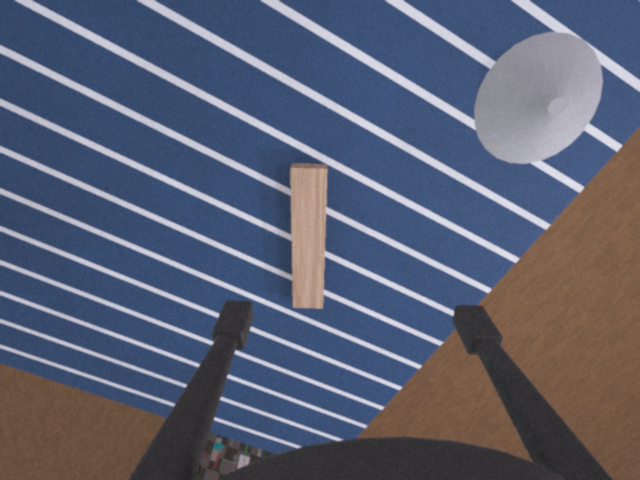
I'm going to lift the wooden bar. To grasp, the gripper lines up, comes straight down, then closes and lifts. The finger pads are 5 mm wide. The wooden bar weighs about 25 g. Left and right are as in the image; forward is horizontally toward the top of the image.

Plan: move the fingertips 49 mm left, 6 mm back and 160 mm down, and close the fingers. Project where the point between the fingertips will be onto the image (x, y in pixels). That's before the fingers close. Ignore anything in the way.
[273, 181]

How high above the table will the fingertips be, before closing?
5 mm

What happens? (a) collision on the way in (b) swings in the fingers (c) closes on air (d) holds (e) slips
a

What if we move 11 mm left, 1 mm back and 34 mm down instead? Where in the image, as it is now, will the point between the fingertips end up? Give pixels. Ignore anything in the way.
[322, 261]

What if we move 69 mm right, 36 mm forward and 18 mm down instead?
[565, 192]

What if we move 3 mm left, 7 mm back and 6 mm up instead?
[345, 341]

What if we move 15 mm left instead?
[306, 310]

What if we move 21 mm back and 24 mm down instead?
[346, 316]

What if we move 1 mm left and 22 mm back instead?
[346, 359]
